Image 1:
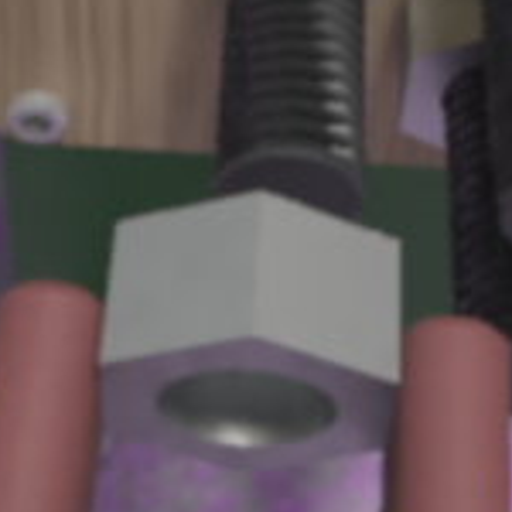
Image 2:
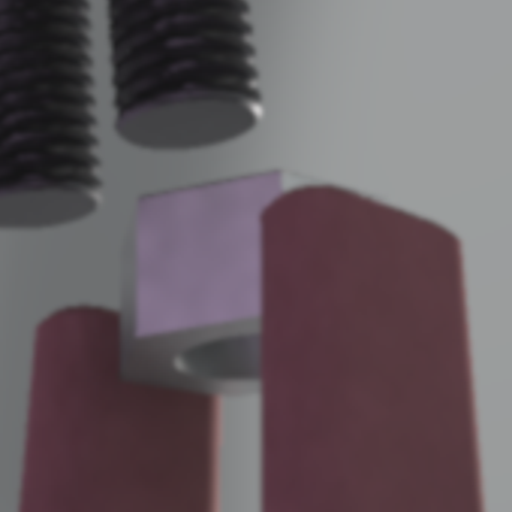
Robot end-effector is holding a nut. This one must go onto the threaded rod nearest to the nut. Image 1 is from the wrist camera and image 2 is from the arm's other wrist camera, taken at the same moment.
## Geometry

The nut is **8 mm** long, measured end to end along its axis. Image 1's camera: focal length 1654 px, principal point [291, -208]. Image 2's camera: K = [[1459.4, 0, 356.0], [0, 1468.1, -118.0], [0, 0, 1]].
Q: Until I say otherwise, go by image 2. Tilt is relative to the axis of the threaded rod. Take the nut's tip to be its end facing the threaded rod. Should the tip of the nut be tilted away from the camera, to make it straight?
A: No
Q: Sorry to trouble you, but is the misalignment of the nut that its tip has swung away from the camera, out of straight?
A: Yes
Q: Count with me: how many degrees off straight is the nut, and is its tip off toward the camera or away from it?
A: 4 degrees, away from the camera.
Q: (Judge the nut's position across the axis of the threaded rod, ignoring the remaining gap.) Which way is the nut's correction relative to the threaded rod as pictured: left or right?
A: Left
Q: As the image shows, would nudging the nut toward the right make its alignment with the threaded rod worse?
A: Yes
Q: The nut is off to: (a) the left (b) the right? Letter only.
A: b
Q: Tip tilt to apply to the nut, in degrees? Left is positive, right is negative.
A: +4°
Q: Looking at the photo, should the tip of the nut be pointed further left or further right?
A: It should be pointed further left.
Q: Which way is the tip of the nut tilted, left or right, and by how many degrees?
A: Right, 4 degrees
